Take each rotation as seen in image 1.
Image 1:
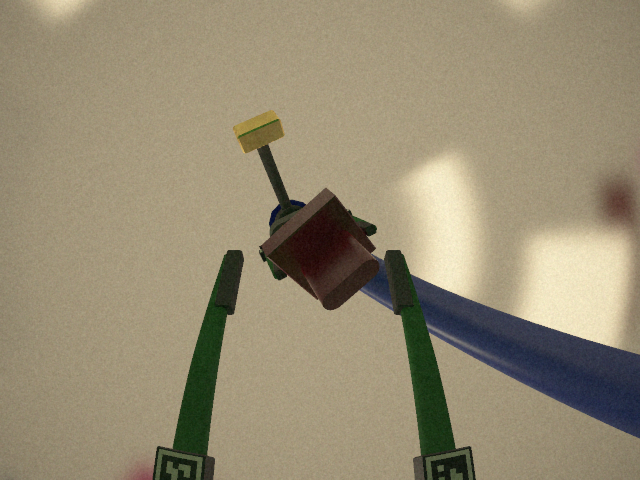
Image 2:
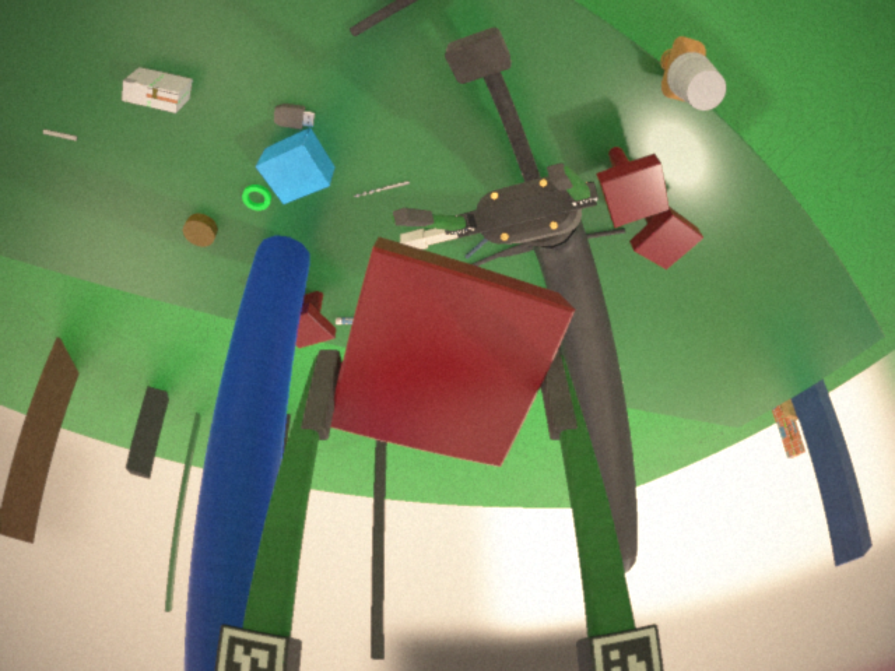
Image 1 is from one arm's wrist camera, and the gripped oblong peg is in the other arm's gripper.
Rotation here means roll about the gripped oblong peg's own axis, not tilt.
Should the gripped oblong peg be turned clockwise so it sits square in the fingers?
yes

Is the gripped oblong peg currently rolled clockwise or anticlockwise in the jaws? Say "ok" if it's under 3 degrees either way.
anticlockwise

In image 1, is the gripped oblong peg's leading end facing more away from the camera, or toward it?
toward
